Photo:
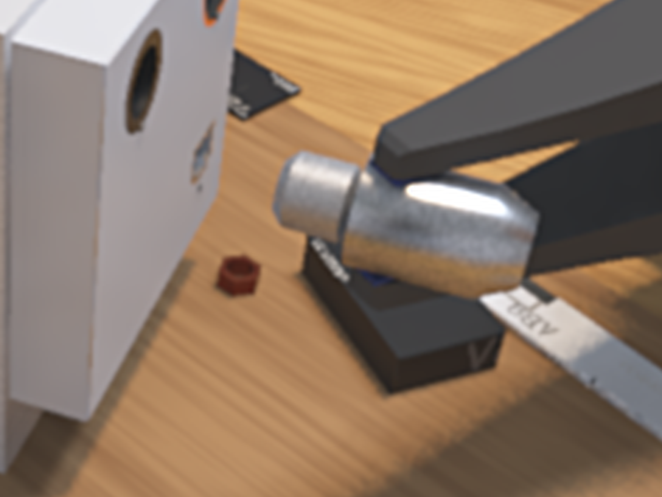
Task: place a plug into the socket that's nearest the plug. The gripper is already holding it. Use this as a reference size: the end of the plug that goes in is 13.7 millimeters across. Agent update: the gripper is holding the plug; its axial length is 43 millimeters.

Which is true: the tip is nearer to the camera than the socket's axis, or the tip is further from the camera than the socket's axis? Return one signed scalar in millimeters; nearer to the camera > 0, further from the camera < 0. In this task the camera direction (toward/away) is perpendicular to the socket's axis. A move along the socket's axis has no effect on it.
8.8
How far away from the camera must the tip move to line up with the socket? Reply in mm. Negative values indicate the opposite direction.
8.8
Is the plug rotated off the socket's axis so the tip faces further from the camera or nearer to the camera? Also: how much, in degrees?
0°
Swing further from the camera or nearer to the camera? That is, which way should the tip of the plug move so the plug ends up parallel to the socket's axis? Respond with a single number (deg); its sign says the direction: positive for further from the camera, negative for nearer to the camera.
0
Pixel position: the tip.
(280, 186)
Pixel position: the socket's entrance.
(144, 81)
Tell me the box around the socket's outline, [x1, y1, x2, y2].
[130, 44, 157, 119]
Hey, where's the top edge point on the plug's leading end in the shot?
(287, 159)
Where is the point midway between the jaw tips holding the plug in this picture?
(371, 224)
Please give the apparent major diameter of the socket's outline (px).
77 px
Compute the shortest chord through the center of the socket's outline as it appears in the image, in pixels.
20 px
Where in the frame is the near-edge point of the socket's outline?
(134, 78)
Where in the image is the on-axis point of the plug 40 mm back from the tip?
(509, 247)
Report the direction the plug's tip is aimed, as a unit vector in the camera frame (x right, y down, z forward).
[-0.94, -0.27, 0.21]
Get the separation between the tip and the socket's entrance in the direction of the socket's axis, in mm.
30.6 mm
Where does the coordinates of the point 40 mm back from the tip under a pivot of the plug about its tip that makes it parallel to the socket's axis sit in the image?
(509, 247)
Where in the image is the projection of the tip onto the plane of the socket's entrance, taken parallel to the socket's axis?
(115, 142)
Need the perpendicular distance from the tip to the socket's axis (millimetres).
14.6 mm
